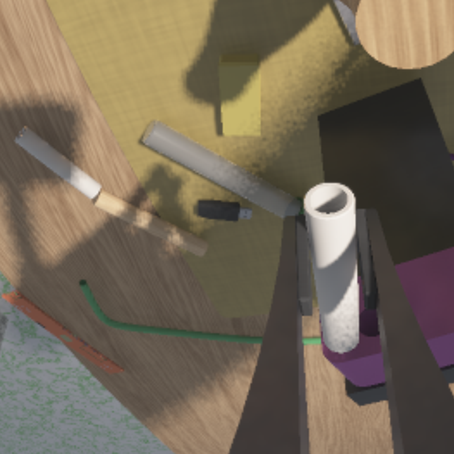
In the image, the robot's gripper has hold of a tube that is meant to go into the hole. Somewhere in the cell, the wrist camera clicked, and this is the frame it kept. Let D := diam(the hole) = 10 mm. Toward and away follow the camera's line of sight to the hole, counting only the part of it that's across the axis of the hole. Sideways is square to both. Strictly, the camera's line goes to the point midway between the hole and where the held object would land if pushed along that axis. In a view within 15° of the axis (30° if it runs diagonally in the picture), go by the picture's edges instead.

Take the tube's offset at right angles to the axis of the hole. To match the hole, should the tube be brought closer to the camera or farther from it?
Farther
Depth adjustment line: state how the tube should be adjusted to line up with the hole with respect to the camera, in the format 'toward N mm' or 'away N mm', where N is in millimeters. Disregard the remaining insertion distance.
away 1 mm
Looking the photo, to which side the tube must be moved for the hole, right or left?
Right
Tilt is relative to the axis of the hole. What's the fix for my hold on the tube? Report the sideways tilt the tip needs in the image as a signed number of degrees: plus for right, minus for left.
17°
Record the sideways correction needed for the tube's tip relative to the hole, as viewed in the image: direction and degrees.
Right, 17°
